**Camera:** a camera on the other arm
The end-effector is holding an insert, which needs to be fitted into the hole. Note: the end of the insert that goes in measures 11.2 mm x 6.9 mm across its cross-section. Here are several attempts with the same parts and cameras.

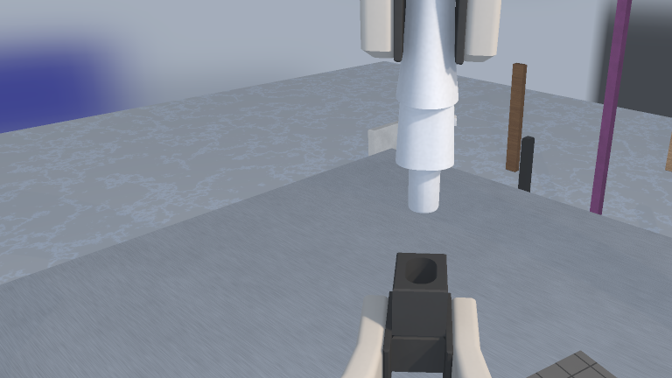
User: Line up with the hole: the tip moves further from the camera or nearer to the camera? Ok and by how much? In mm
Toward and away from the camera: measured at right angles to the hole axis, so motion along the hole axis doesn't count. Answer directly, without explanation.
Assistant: 0.0 mm
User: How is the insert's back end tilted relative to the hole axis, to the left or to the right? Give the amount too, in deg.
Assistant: 0.0°
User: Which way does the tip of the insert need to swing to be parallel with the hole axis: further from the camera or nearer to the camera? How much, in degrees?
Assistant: 0.0°
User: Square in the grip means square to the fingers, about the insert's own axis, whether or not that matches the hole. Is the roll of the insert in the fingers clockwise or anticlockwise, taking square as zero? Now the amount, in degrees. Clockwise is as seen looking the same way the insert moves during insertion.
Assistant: 0.0°
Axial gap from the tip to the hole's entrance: 17.7 mm

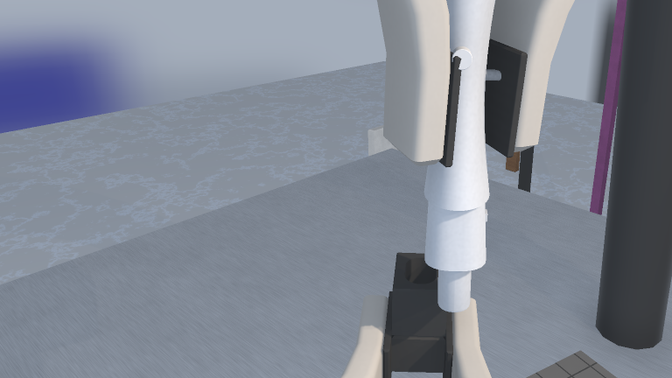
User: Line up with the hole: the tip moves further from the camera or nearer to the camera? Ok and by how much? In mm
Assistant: 12.7 mm further
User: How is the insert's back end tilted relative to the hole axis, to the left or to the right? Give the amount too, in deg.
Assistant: 1.6° left
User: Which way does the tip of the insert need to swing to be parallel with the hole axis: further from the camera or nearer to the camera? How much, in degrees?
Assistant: 3.3° further
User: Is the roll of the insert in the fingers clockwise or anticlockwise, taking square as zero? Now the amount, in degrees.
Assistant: 29.8° clockwise
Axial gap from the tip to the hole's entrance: 1.1 mm

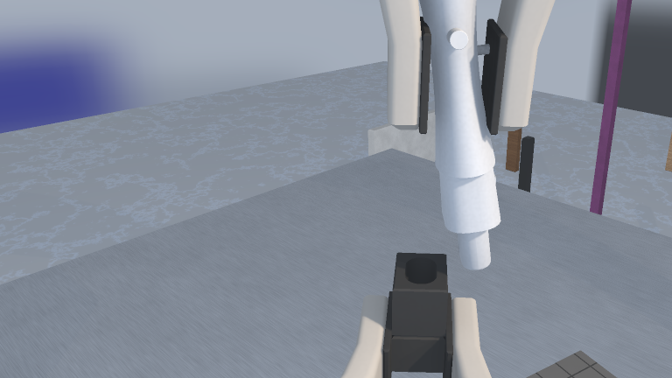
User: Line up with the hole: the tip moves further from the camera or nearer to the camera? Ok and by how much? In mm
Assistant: 0.9 mm nearer
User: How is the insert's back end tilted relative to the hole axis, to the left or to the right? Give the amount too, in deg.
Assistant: 9.0° left
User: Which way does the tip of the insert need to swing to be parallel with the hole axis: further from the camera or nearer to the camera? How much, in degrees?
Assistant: 0.2° further
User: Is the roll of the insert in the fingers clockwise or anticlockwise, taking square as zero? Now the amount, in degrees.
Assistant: 0.1° clockwise
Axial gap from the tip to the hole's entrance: 3.6 mm
